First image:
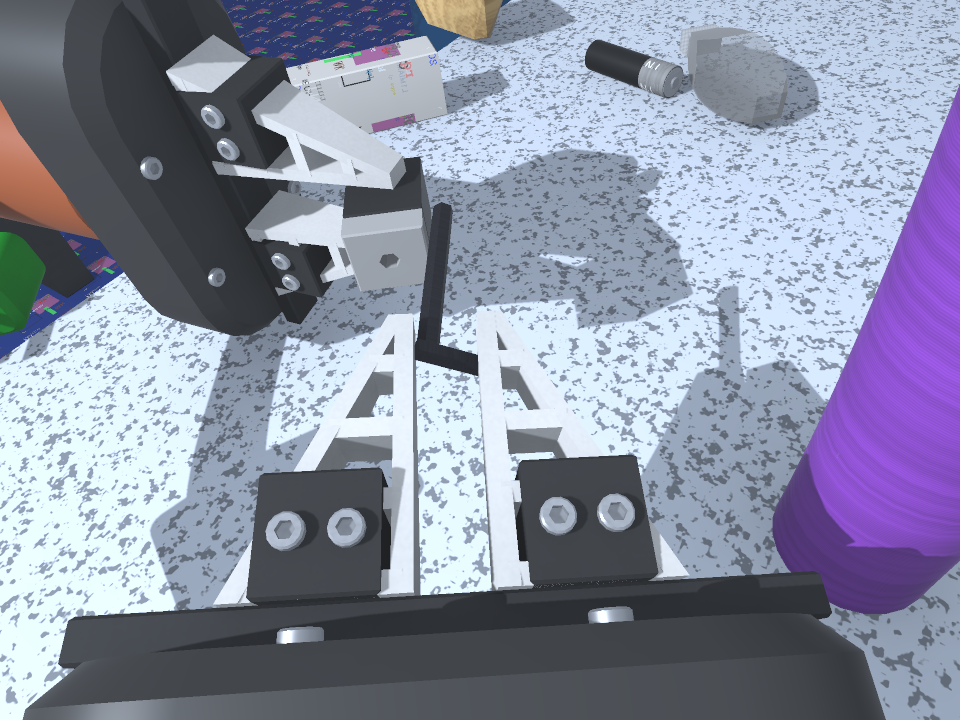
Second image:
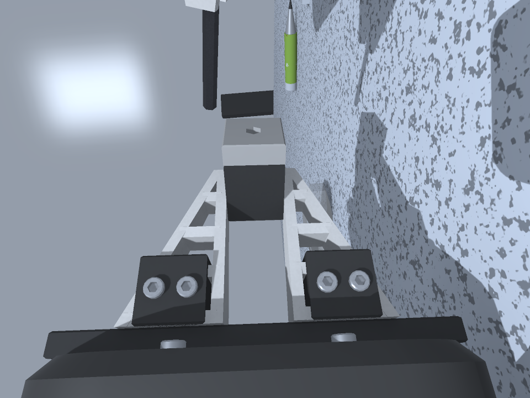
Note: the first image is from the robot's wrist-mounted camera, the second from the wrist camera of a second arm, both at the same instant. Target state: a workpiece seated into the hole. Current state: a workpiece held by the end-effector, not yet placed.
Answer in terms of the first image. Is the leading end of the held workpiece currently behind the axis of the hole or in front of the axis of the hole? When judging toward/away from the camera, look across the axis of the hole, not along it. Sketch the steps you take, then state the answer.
The first image: tip at (443, 208), hole at (389, 261)
The second image: tip at (209, 107), hole at (253, 130)
Let g be the gap along the axis, d the offset away from the first image's camera, and s the offset to the right in the first image
s ≈ 11.5 mm
In the first image it looks -10.9 mm out along the axis: 0.67 g + 0.74 d - 0.05 s = -10.9
In the second image it looks 7.3 mm out along the axis: 0.9 g - 0.07 d + 0.43 s = 7.3
Solving: g = 1.4 mm, d = -15.2 mm
Answer: in front
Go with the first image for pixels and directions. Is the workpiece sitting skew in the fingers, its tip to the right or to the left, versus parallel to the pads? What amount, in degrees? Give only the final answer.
7° right
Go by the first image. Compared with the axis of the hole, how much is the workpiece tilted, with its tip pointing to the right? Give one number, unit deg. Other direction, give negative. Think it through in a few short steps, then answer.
Tip at (443, 208)
30 mm back along its center line: (429, 332)
If it were straight, that would be at (450, 317)
The difference has a component of 20.8 px to the left
At about 5.74 px/mm, that's 20.8 / 5.74 = 3.6 mm
Its back end leans asin(3.6 / 30) = 7° that way, so its tip points to the right
Answer: 7
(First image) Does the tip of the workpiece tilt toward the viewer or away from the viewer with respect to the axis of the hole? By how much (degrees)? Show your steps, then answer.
Tip at (443, 208)
30 mm back along its center line: (429, 332)
If it were straight, that would be at (450, 317)
The difference has a component of 16.4 px away from the viewer
At about 3.84 px/mm, that's 16.4 / 3.84 = 4.3 mm
Its back end leans asin(4.3 / 30) = 8° that way, so its tip points toward the viewer
Answer: 8° toward
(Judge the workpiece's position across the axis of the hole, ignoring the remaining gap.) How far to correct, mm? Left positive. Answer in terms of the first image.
11.5 mm
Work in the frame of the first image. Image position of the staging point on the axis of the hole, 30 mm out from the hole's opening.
(388, 367)
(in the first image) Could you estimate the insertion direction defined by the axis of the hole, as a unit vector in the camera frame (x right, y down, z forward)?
[-0.08, -0.77, 0.63]
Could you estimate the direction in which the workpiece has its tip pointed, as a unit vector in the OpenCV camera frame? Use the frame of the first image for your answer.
[0.05, -0.85, 0.52]
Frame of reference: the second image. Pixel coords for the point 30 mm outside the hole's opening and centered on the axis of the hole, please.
(250, 9)
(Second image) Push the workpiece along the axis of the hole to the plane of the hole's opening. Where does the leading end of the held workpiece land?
(210, 111)
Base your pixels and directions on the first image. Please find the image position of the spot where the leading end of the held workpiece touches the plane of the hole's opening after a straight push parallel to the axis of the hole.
(442, 204)
